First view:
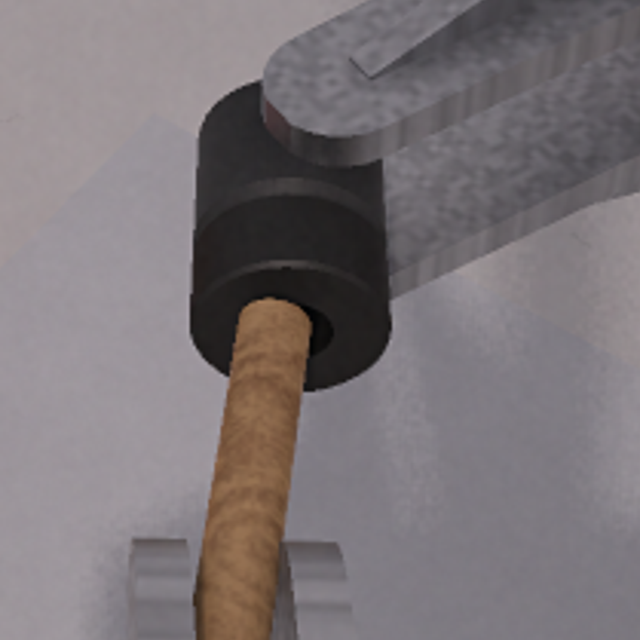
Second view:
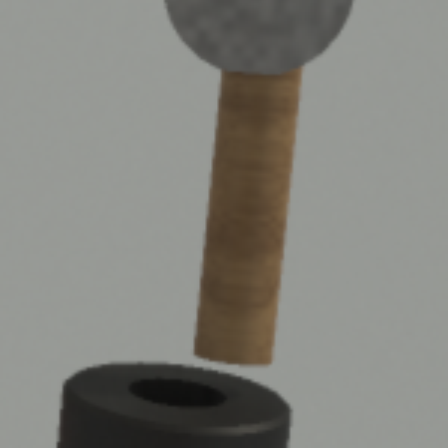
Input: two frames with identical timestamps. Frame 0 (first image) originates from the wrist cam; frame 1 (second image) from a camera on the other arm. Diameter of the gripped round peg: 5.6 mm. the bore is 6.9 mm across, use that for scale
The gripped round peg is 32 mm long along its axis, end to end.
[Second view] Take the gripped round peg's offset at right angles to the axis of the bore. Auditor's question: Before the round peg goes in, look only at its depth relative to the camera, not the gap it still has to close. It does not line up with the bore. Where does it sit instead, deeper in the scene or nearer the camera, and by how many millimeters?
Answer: Deeper in the scene, 2 mm

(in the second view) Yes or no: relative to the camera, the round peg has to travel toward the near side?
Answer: Yes

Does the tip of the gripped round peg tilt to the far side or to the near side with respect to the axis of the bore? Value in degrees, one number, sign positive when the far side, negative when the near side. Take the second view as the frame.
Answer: -6
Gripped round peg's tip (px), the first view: (274, 323)
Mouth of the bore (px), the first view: (289, 332)
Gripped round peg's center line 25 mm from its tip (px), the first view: (235, 593)
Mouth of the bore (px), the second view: (177, 392)
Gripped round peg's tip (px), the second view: (232, 358)
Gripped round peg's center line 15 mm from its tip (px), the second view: (254, 147)
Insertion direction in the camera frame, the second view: [-0.08, 0.98, 0.17]
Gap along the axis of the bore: 0.2 cm
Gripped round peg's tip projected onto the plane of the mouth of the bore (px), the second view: (228, 392)
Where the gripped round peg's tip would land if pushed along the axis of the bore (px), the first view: (274, 299)
